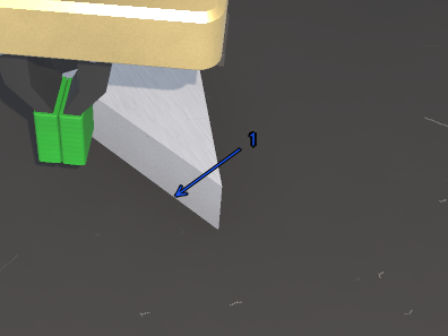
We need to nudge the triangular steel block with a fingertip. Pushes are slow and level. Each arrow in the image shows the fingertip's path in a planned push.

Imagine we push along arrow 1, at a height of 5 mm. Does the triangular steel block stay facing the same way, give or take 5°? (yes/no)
no
